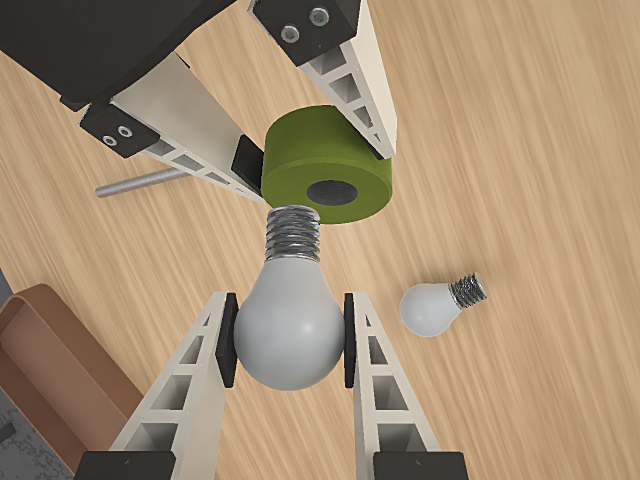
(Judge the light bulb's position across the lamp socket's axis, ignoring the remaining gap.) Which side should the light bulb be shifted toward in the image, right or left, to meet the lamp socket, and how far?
Right, 12.4 mm
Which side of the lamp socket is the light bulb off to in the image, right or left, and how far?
Left, 12.4 mm
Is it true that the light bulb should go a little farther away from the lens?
Yes
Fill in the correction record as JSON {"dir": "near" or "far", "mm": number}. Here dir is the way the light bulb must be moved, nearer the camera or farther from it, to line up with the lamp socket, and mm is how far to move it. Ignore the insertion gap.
{"dir": "far", "mm": 12.0}
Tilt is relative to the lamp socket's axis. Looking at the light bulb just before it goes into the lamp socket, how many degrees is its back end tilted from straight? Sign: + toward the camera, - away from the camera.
-2.5°
